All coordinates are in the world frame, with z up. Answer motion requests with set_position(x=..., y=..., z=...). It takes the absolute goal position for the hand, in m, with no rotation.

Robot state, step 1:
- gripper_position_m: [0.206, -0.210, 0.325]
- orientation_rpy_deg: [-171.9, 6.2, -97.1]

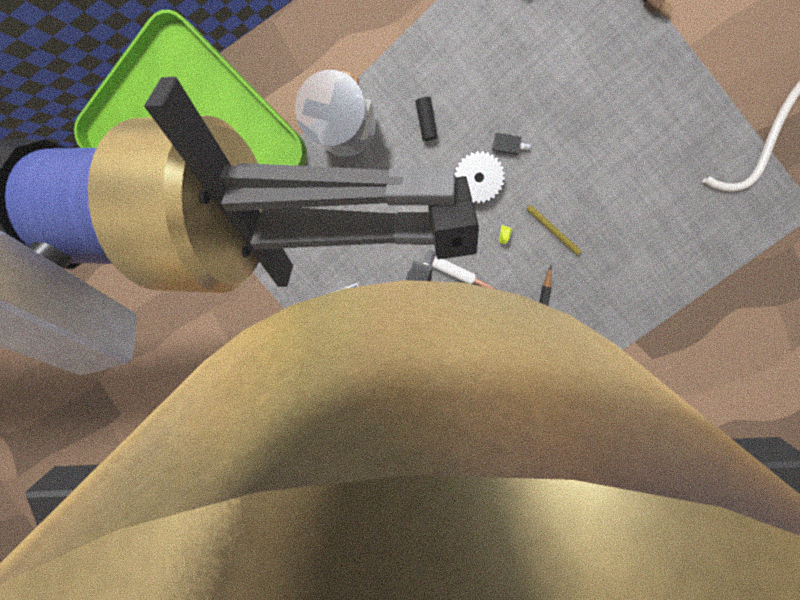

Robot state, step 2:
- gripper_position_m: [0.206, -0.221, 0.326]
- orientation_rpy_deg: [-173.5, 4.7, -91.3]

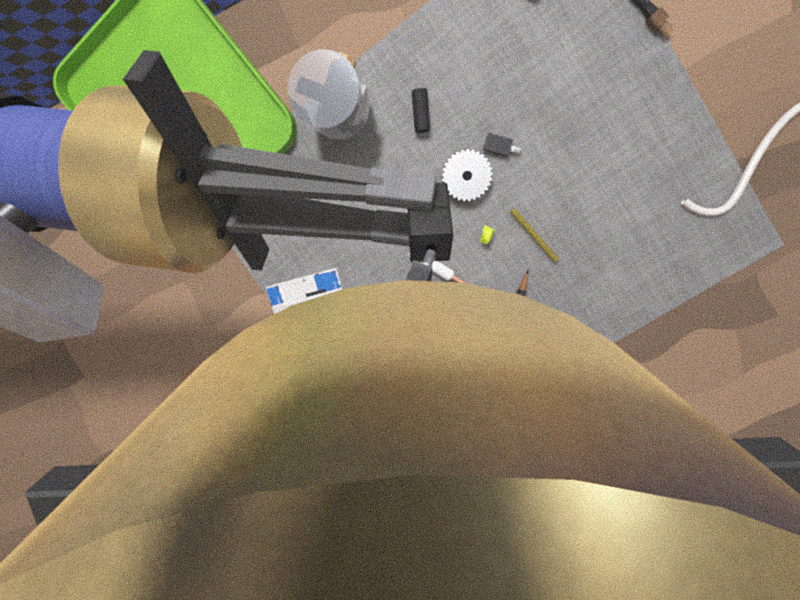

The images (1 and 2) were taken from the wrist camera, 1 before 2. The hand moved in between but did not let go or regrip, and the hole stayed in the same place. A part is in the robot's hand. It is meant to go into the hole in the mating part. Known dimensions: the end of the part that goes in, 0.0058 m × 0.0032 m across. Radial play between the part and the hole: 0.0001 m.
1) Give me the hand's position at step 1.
[0.206, -0.210, 0.325]
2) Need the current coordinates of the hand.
[0.206, -0.221, 0.326]
